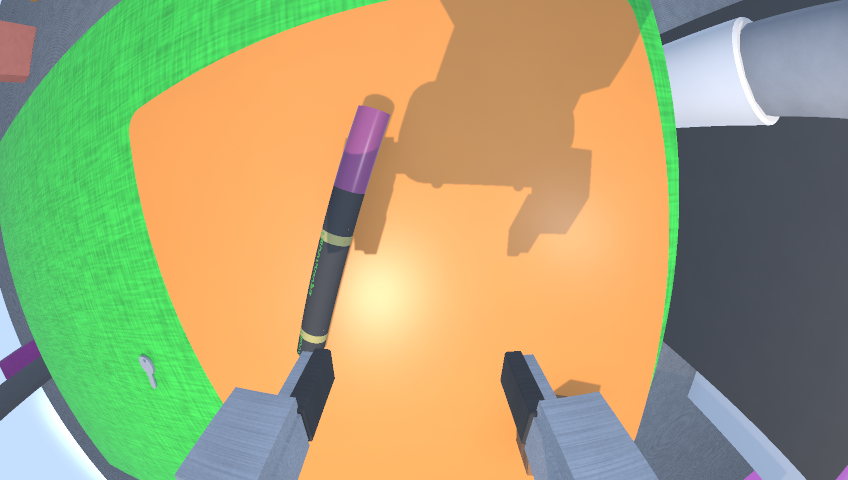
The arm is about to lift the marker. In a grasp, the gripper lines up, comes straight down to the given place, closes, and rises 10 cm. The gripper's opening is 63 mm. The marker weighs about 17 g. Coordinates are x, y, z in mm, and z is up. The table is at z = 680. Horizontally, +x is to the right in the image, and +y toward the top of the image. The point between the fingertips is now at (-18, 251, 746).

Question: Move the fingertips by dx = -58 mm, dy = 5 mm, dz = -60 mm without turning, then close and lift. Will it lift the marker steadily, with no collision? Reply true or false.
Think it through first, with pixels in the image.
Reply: Open fingertips: (264, 287) and (369, 292)
Their height above the table: 5 mm
Way in: clear.
The fingers overlap it by 11 mm from their tips.
Width at the pads: 21 mm
Once gripped, the pads press on it head-on.
Weight: about 17 g
Center of mass: (334, 244), 28 mm horizontally from the middle of where it's gripped
The pads can hold that.
Answer: true

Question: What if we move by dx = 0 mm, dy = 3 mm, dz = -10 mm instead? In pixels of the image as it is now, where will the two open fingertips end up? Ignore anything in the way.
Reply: (338, 342) and (497, 344)

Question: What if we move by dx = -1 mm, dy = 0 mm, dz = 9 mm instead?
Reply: (325, 378) and (505, 381)
